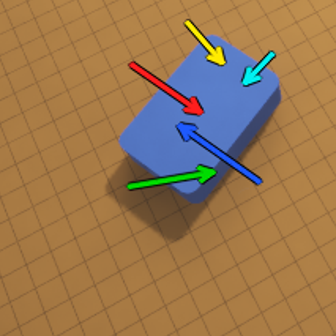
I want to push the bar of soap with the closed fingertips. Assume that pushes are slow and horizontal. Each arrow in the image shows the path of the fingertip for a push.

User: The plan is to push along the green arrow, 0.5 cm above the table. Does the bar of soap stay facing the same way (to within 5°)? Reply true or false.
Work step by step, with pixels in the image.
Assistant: The push goes from [129, 186] to [212, 172].
In the image, it goes mostly right.
The center of mass is at [204, 117]. Projected to the push's height, it's at [206, 121].
The push's line passes below the center of mass.
Pushing right, below the center of mass, turns it counterclockwise.
Answer: false
